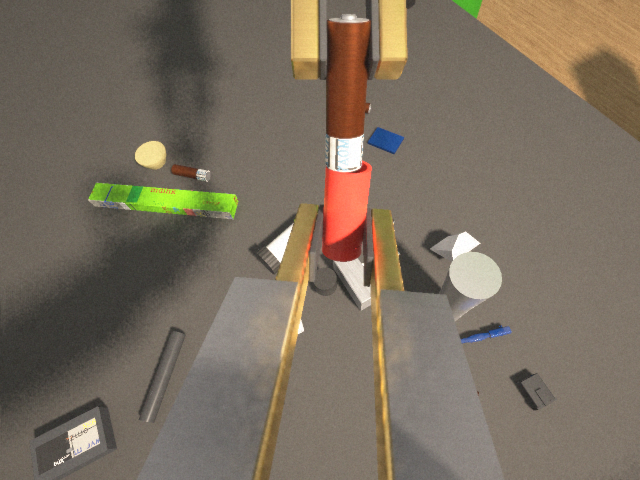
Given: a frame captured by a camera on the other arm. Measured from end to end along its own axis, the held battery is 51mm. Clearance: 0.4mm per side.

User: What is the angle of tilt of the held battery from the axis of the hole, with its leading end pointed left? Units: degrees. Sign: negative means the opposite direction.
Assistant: -2

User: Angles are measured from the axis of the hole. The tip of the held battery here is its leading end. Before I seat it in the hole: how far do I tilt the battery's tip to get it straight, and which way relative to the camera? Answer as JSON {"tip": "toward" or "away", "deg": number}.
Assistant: {"tip": "toward", "deg": 3}

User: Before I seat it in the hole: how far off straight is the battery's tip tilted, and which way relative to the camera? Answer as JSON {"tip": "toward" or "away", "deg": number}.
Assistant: {"tip": "away", "deg": 3}

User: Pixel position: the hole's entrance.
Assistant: [348, 166]

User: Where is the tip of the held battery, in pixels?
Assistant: [343, 164]

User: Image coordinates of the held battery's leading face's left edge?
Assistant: [325, 164]

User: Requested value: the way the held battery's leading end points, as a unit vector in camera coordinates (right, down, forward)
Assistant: [0.00, 0.81, 0.58]

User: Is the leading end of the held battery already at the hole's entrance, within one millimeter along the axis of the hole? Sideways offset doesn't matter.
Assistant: yes

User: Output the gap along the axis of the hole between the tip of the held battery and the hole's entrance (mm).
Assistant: 1 mm

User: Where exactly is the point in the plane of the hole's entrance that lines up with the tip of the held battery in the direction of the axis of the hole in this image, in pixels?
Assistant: [343, 166]

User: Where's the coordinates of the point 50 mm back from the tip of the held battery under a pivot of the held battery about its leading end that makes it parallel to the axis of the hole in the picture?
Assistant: [354, 19]

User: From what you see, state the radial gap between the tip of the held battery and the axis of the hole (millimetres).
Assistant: 2 mm
